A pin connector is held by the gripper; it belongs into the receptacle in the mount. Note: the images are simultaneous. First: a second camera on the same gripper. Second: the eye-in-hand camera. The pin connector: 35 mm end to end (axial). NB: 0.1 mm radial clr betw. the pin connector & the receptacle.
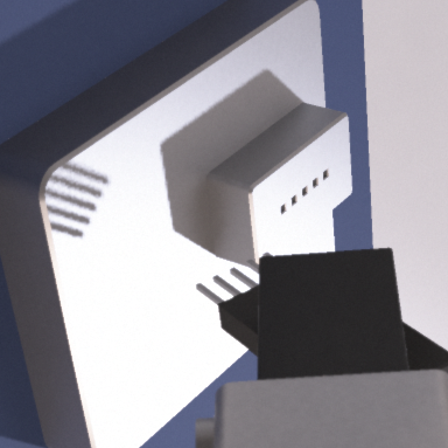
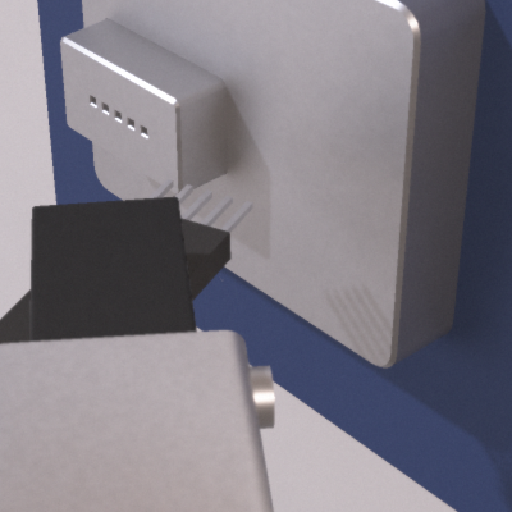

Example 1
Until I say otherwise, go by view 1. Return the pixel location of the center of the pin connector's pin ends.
(232, 270)

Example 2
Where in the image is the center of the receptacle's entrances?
(305, 191)

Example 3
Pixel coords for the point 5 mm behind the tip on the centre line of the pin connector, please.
(254, 286)

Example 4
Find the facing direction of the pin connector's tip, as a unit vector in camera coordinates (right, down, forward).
[-0.54, -0.45, 0.71]

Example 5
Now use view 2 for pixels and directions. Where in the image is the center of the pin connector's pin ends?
(209, 193)

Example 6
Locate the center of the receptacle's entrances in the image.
(118, 116)

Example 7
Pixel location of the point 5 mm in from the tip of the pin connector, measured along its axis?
(187, 216)

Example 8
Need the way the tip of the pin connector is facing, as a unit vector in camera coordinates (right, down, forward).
[0.58, -0.58, 0.58]

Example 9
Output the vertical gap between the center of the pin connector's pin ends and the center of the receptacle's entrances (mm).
2.9

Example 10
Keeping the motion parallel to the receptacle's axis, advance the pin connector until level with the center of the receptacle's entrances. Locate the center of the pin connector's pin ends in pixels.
(229, 183)

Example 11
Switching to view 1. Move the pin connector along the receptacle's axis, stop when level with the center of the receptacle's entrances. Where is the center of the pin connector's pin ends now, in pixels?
(213, 264)

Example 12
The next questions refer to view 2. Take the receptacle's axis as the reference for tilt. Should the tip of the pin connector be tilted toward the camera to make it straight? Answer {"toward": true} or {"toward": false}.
{"toward": true}

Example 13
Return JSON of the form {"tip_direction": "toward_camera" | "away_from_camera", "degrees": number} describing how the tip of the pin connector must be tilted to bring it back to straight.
{"tip_direction": "toward_camera", "degrees": 15}

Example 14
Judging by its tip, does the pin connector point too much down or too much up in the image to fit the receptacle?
up

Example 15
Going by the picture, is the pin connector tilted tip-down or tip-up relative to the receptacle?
tip-up

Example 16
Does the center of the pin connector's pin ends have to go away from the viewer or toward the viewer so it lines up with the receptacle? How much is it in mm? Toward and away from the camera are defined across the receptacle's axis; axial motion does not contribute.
16.0 mm away

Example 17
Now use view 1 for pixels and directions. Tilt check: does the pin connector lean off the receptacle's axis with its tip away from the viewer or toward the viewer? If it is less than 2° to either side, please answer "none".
away

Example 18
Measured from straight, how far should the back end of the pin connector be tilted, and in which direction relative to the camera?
17°, away from the camera

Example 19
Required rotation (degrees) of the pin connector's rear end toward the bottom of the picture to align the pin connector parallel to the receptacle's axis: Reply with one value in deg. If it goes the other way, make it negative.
-11

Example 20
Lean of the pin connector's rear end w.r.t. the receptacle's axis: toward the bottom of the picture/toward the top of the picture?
down
